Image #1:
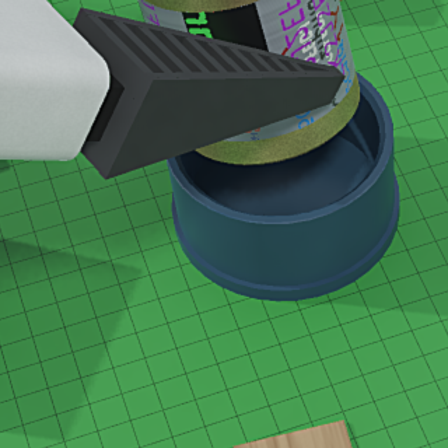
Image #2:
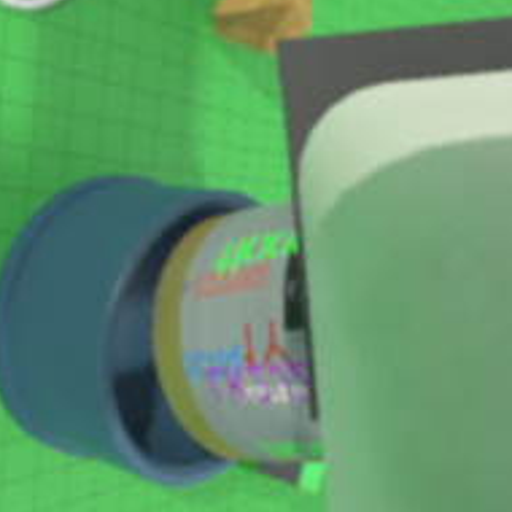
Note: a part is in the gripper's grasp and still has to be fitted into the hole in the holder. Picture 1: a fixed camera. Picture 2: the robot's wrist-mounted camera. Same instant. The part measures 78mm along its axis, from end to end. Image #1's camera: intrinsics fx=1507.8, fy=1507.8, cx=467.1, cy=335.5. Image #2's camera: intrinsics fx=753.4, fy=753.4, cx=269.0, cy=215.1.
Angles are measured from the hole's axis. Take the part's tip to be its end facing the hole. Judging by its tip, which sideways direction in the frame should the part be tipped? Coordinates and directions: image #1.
Left

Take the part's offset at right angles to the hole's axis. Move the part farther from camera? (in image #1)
No

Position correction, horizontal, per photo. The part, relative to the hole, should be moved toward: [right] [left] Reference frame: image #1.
Right

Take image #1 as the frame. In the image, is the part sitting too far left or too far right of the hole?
Left

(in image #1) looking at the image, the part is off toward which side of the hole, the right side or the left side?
the left side

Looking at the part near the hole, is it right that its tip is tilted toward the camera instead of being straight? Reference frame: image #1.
Yes
